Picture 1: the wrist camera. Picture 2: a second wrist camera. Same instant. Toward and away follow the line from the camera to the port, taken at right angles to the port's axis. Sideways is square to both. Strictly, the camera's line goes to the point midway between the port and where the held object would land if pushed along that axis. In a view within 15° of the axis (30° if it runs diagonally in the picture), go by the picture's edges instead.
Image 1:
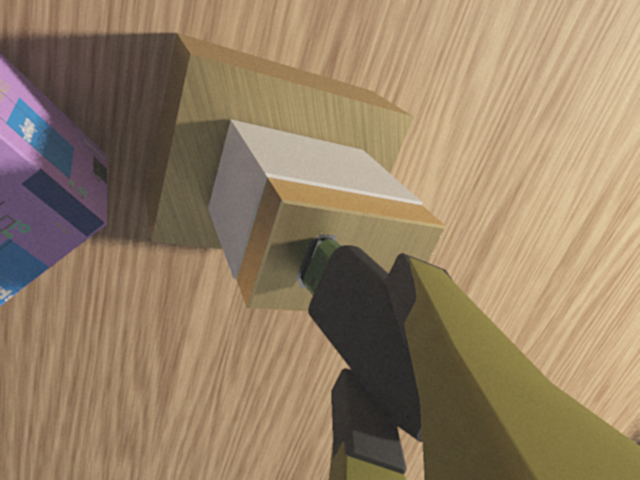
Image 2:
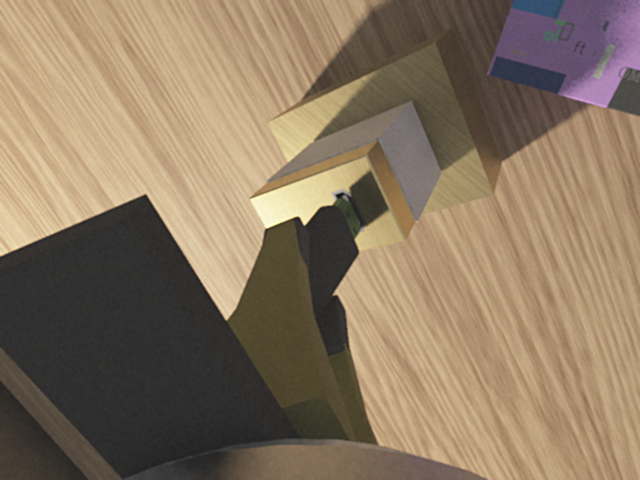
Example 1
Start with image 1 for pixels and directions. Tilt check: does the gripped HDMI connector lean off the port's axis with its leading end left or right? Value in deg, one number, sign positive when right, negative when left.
-7
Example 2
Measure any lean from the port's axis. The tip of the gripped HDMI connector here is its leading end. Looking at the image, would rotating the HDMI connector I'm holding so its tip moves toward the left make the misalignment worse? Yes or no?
Yes
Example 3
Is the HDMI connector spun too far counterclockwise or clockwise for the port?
Clockwise
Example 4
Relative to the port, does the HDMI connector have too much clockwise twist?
Yes.
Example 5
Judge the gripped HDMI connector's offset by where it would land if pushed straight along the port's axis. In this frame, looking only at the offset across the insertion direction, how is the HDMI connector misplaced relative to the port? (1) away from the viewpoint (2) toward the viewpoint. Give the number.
2
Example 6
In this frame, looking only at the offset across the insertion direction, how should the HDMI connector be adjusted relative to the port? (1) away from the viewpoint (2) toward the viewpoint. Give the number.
1
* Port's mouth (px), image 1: (314, 262)
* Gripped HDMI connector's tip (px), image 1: (317, 263)
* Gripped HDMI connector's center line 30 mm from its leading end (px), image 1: (384, 335)
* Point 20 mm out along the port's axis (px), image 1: (344, 310)
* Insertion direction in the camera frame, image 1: [-0.34, -0.51, 0.79]
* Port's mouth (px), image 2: (350, 211)
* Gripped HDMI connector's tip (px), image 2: (350, 216)
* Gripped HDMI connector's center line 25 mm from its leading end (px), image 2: (316, 262)
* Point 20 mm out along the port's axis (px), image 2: (327, 241)
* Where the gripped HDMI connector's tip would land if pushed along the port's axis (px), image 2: (352, 213)
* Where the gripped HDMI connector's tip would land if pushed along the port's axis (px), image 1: (314, 258)
